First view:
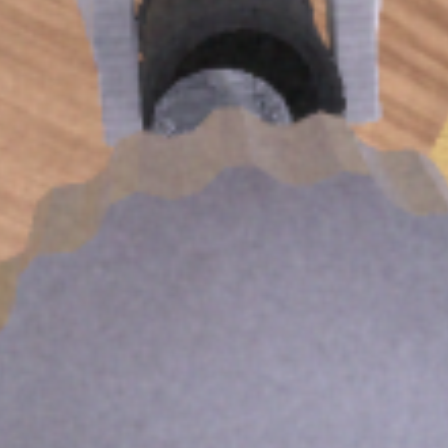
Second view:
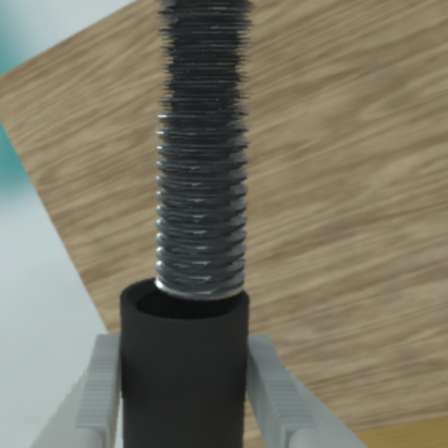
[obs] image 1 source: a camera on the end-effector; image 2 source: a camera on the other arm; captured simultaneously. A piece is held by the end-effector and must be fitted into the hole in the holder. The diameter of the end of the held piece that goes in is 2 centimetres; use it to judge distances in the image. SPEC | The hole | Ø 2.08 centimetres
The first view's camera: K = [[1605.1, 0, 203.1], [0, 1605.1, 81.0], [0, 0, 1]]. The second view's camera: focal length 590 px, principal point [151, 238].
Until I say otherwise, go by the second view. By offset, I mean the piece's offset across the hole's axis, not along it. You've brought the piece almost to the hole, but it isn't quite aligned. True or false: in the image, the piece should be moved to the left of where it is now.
True

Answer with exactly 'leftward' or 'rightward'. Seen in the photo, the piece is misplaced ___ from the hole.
rightward

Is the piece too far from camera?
Yes

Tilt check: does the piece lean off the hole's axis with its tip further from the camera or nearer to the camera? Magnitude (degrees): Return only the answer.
0°
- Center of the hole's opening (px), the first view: [243, 107]
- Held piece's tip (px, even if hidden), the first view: [220, 137]
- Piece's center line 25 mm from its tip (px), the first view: [227, 189]
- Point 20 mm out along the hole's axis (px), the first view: [251, 145]
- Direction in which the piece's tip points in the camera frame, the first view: [-0.03, -0.21, 0.98]
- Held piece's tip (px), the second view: [199, 285]
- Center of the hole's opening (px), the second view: [184, 296]
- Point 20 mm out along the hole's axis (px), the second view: [185, 204]
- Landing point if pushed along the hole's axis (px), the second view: [199, 290]
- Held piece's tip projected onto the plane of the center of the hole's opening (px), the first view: [219, 135]
